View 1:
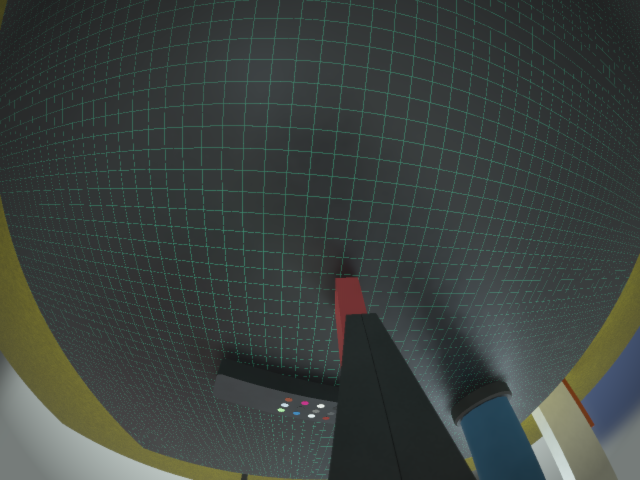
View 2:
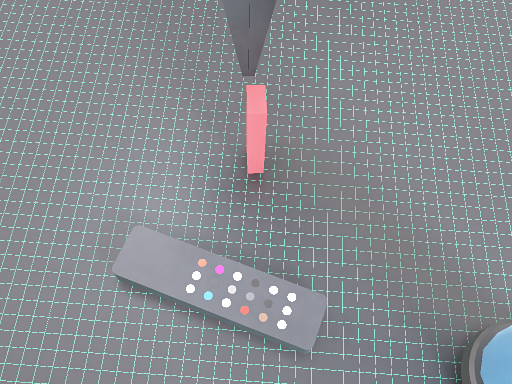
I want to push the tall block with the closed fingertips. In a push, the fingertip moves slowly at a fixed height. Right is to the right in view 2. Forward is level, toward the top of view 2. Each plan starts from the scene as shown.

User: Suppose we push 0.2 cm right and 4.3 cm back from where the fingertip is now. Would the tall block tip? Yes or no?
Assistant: Yes

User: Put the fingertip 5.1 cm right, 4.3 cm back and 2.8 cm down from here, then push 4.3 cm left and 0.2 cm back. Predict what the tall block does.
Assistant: It starts to tip over.

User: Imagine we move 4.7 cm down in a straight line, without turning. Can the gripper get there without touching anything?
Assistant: Yes
